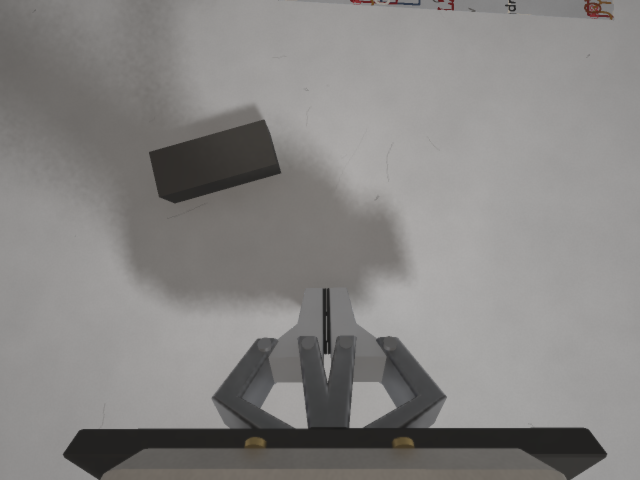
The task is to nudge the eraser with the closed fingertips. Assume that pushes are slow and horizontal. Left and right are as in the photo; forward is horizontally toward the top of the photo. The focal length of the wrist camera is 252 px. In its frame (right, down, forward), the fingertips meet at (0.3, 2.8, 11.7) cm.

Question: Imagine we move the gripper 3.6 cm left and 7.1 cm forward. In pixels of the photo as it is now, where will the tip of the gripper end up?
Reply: (252, 154)

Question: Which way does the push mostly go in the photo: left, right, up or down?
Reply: up

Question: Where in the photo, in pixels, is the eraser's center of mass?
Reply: (217, 163)

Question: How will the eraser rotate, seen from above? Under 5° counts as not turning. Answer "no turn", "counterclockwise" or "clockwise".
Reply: counterclockwise
